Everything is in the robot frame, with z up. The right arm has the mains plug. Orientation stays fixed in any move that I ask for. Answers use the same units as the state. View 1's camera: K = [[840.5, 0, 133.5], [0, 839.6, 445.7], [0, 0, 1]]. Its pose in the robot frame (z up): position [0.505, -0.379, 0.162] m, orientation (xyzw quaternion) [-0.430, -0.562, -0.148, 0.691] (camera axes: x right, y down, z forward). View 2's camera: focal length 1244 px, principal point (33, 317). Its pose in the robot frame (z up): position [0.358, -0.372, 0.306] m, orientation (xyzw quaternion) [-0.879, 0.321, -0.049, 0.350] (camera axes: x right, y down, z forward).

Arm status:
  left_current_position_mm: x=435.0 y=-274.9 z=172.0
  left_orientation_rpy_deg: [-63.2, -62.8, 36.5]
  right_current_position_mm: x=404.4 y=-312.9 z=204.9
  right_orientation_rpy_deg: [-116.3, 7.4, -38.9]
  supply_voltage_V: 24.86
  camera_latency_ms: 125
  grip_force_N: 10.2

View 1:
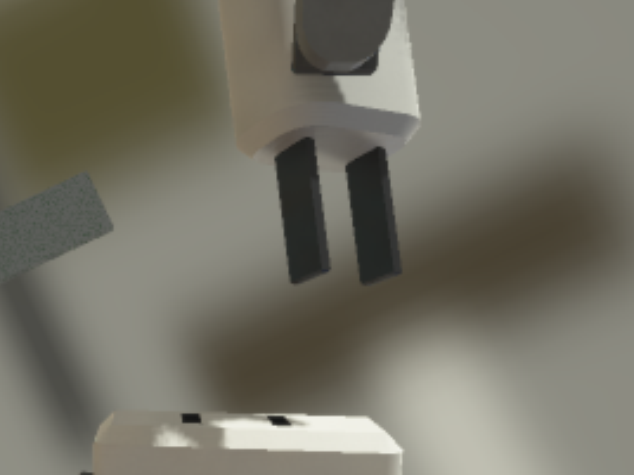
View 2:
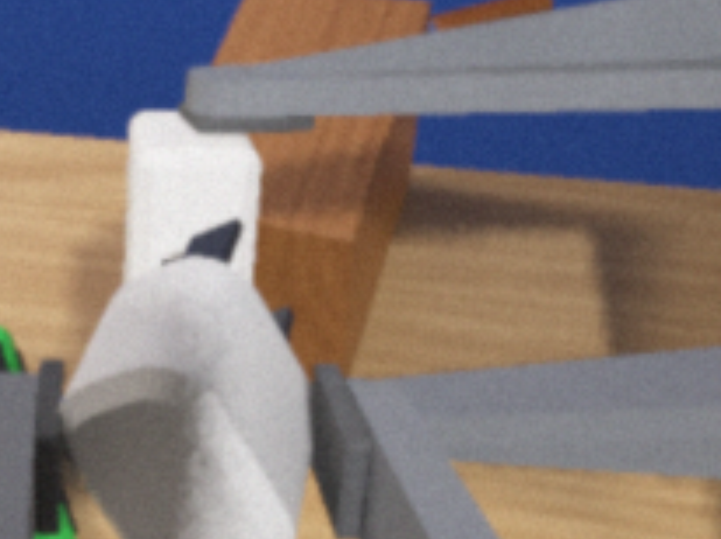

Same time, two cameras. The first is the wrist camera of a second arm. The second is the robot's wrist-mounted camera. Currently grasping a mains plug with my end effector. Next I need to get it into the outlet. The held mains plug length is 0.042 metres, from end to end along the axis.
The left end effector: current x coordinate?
435.0 mm
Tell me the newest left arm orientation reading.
[-63.2, -62.8, 36.5]
